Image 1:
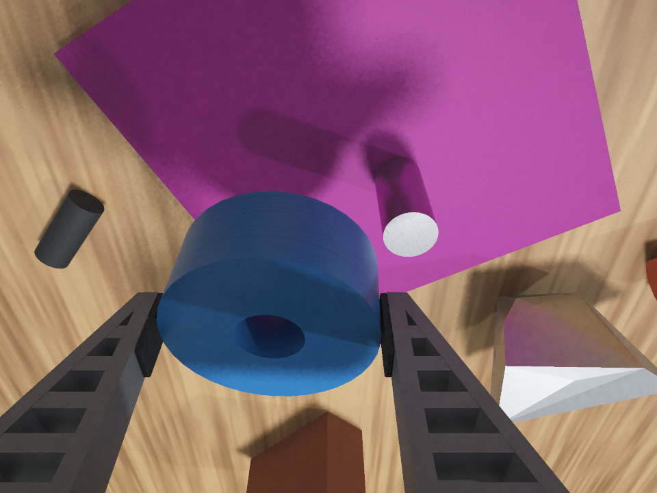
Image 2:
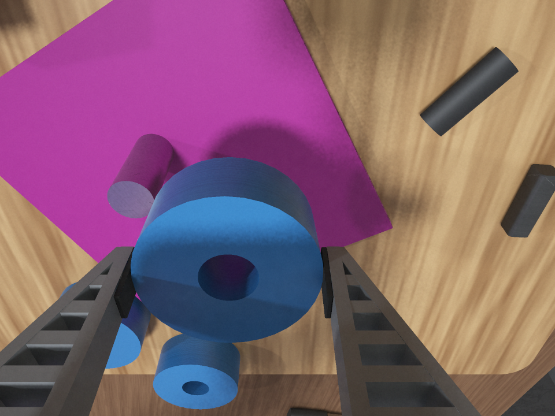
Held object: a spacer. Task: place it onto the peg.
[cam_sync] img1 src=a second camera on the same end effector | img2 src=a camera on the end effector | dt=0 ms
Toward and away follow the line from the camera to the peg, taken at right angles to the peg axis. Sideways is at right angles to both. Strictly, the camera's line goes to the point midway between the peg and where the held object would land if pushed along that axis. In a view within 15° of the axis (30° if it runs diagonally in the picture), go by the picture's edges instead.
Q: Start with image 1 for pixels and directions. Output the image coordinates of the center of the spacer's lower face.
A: (280, 269)
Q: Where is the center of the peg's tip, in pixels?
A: (410, 235)
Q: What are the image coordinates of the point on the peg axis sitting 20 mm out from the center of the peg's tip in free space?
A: (422, 286)
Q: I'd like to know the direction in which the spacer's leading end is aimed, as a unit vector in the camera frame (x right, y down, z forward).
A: [0.04, -0.67, 0.74]
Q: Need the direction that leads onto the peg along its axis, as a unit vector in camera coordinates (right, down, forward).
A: [0.00, -0.60, 0.80]
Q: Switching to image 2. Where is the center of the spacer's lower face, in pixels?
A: (233, 230)
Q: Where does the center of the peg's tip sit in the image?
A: (130, 200)
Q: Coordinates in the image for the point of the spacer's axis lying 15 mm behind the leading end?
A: (229, 264)
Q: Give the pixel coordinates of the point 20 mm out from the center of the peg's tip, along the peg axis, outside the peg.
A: (110, 243)
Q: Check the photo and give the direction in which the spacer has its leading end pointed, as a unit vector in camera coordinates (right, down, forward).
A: [-0.04, -0.53, 0.85]
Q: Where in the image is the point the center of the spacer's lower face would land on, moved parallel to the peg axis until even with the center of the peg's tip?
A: (237, 201)
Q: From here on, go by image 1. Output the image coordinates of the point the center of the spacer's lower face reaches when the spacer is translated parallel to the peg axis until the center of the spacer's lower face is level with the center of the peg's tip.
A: (284, 234)
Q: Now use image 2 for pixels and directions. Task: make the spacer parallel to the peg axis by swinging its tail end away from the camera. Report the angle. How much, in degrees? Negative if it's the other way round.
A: 6
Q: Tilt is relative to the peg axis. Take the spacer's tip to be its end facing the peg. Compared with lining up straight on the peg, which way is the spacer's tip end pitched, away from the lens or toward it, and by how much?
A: Away from the lens, 6°
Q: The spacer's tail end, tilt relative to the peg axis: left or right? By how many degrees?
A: 0°
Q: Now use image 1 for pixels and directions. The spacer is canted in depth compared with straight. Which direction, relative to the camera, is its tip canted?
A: Toward the camera
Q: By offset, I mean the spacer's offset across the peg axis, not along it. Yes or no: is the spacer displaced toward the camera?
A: Yes
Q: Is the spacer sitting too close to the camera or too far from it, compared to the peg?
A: Too close
